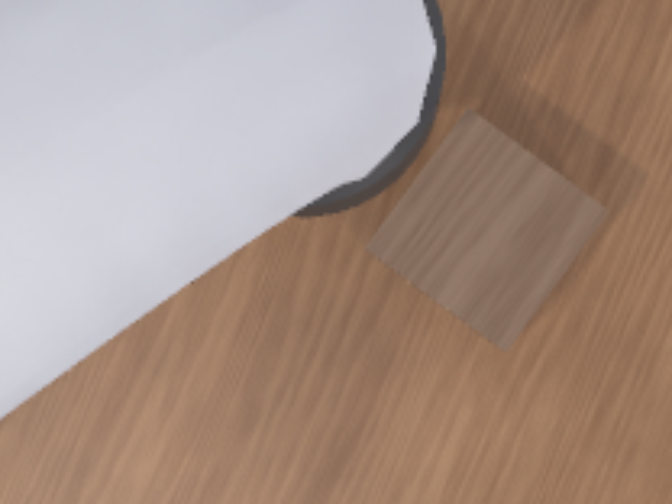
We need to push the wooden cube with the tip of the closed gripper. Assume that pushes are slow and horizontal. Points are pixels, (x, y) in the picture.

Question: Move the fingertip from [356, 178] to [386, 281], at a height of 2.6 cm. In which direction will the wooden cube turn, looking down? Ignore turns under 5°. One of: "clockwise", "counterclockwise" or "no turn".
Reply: counterclockwise
